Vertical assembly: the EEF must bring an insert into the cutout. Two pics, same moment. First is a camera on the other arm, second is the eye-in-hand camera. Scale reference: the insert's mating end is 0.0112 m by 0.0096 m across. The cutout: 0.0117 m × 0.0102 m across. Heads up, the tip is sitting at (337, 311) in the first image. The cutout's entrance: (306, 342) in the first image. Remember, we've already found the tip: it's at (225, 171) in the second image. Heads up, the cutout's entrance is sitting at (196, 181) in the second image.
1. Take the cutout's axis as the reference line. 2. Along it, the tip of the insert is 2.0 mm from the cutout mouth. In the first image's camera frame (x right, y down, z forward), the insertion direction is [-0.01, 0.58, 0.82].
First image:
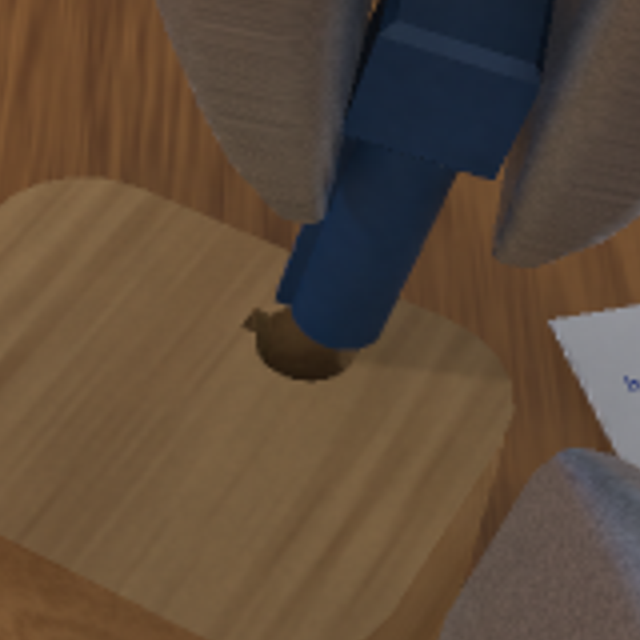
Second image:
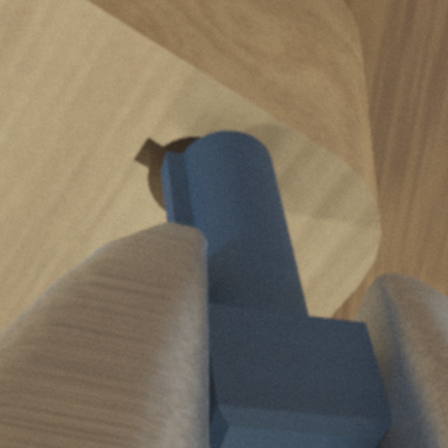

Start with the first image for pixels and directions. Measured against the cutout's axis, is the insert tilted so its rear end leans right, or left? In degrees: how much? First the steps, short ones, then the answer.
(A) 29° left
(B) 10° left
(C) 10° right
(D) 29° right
Tip at (337, 311)
30 mm back along its center line: (436, 87)
If it were straight, that would be at (378, 61)
The difference has a component of 61.1 px right
At about 11.89 px/mm, that's 61.1 / 11.89 = 5.1 mm
Its rear end leans asin(5.1 / 30) = 10° that way, so its tip points left
Answer: C

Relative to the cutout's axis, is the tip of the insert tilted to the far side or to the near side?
Far side

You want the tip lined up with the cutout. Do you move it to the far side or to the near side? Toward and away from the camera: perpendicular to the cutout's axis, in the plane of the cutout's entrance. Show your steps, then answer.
The first image: tip at (337, 311), cutout at (306, 342)
The second image: tip at (225, 171), cutout at (196, 181)
Let g be the gap along the axis, d the offset away from the first image's camera, and s the offset to the right in the first image
s ≈ 2.6 mm
In the first image it looks 3.4 mm out along the axis: 0.69 g + 0.72 d - 0.01 s = 3.4
In the second image it looks -1.3 mm out along the axis: 0.51 g - 0.86 d + 0.05 s = -1.3
Solving: g = 2.0 mm, d = 2.8 mm
Answer: Near side

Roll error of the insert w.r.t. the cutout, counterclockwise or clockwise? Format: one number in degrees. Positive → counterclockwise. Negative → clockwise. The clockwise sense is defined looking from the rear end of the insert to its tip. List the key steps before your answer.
Across its tip, its midline runs from (284, 295) to (391, 328)
Matched to the cutout, that would run from (289, 283) to (386, 340)
So it's rolled about 18° counterclockwise
Answer: 18

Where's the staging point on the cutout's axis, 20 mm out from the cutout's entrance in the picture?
(328, 188)

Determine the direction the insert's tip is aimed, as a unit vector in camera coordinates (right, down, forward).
[-0.17, 0.50, 0.85]

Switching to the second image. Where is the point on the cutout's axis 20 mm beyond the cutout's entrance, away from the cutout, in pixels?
(181, 297)

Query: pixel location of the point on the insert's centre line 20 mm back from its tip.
(250, 305)

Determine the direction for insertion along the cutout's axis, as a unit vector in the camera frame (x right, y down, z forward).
[0.02, -0.67, 0.74]

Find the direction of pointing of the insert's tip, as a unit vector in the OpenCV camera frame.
[-0.14, -0.73, 0.67]

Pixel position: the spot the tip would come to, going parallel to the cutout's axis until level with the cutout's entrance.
(226, 161)

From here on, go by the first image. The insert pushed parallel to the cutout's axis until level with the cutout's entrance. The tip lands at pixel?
(335, 325)

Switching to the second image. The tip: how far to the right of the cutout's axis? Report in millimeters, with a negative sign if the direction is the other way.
2.8
